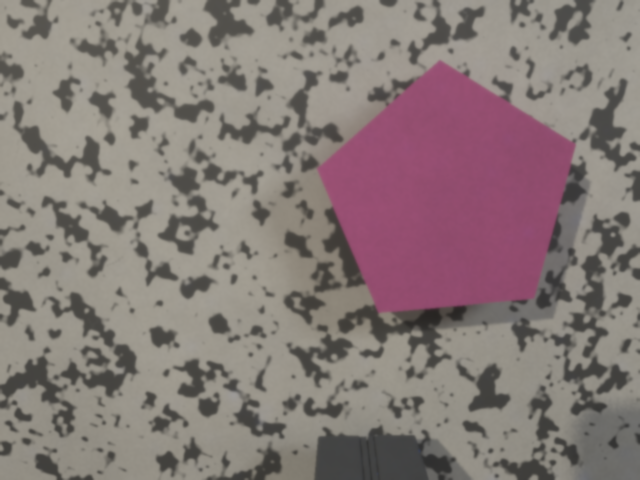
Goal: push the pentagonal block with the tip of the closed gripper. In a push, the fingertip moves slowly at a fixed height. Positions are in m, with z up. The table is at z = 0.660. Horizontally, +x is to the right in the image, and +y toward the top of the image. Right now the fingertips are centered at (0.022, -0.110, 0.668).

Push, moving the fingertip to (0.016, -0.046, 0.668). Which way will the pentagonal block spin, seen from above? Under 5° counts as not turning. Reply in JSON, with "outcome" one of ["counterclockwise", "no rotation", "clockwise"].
{"outcome": "clockwise"}
